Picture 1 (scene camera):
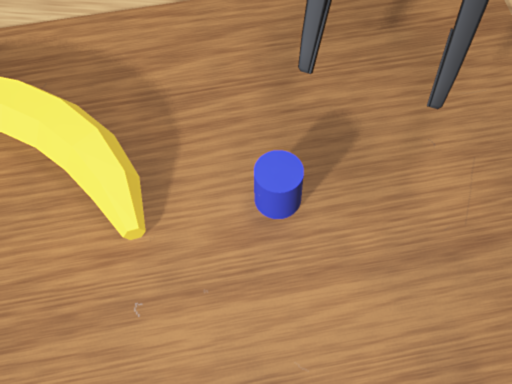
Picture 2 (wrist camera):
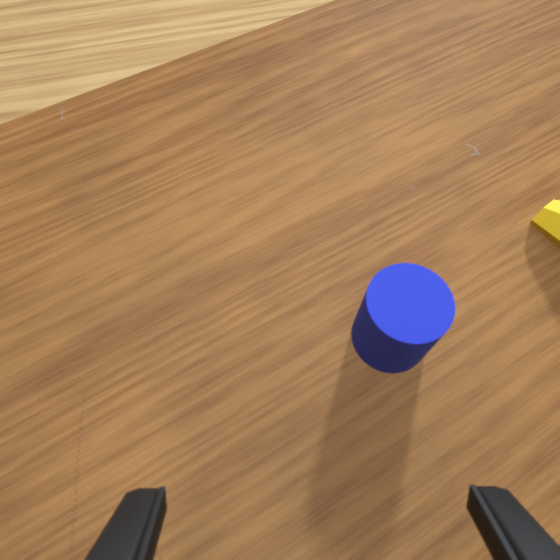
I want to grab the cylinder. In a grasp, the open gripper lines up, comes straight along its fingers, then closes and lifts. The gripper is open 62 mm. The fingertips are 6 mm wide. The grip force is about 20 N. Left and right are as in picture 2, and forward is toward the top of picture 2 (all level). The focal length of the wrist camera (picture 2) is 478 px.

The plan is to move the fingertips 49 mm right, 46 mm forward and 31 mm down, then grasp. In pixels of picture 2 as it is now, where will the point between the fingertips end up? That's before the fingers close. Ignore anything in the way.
[461, 339]

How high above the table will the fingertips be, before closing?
16 mm

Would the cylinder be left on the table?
Yes

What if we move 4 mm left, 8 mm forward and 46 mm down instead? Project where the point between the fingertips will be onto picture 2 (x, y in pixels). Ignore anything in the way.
[290, 475]

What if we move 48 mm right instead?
[548, 496]

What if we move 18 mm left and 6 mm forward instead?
[232, 467]

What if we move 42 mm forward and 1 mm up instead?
[311, 308]

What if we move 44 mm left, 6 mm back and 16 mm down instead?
[118, 528]

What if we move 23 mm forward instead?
[314, 387]
